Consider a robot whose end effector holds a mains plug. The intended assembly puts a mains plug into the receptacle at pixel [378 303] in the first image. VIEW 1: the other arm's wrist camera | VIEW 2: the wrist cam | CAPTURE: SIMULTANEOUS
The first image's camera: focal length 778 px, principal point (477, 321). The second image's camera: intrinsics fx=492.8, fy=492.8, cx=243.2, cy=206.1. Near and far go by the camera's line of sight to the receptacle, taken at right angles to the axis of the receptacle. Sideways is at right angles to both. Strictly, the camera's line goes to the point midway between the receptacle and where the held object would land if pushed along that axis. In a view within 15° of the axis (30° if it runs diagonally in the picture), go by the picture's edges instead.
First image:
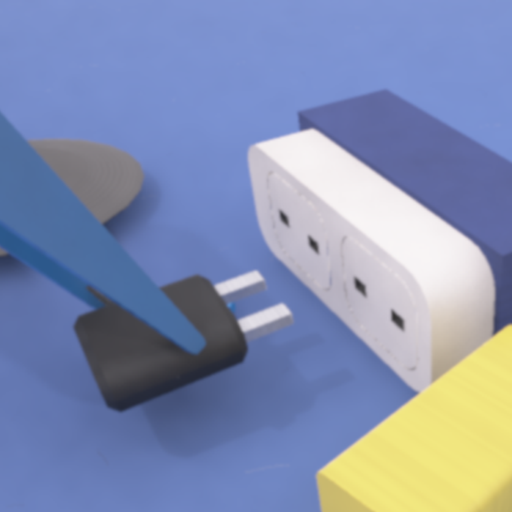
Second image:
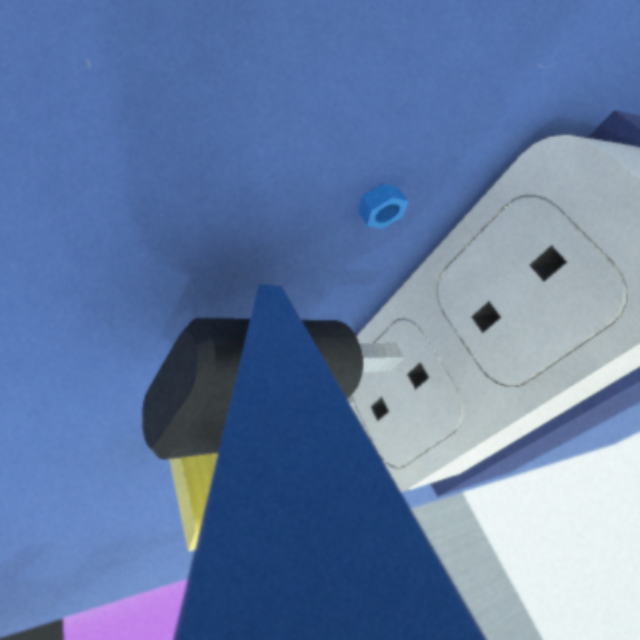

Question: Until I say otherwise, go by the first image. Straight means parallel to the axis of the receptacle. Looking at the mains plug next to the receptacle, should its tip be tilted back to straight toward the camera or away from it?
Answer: Its tip should be tilted back away from the camera.
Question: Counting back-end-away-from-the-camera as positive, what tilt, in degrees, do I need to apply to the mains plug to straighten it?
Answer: -5 degrees
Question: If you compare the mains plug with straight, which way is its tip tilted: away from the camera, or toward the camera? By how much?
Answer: Toward the camera, 5 degrees
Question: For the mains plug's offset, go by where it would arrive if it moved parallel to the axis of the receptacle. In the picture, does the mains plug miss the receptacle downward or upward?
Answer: It misses upward in the picture.
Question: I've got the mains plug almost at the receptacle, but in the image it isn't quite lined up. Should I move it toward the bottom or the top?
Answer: bottom
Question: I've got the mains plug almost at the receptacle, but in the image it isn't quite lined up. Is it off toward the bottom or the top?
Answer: top
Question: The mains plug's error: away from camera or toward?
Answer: Away from the camera.
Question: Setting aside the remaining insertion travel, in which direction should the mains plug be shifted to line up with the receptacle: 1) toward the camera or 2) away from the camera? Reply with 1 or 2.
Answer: 1
